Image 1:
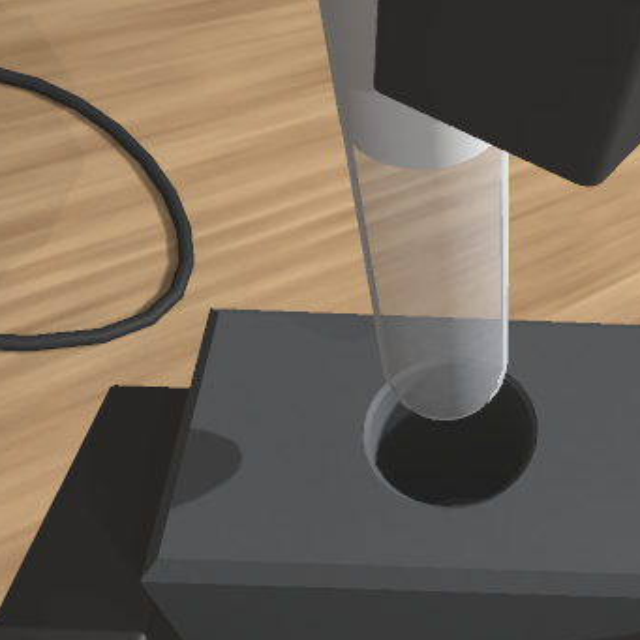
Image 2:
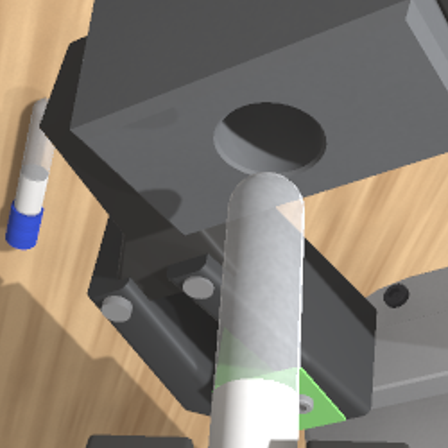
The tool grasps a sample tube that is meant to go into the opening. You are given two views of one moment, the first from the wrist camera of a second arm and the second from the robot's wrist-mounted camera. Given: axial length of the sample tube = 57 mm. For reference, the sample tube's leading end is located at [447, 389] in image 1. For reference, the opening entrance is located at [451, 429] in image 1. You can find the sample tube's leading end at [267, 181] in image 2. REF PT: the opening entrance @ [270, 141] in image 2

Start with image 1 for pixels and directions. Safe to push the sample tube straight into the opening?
Yes. It's lined up and straight, so slide it straight in.
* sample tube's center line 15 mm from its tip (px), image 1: [437, 263]
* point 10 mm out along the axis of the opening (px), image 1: [445, 359]
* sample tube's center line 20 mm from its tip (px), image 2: [259, 329]
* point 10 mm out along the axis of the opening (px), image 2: [266, 209]
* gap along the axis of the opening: 5.9 mm
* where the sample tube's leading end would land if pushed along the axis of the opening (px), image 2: [270, 141]
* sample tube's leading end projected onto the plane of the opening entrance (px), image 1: [451, 429]
